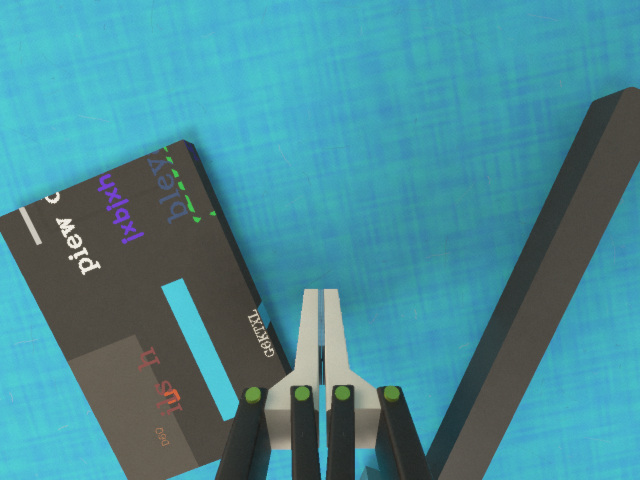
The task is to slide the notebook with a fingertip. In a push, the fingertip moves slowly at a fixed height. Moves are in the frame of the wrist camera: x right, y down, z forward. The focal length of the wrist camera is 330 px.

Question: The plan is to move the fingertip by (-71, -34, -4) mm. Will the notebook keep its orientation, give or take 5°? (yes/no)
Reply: no

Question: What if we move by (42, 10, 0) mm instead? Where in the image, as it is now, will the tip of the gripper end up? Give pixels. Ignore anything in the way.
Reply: (412, 331)

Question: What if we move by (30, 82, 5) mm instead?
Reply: (383, 478)
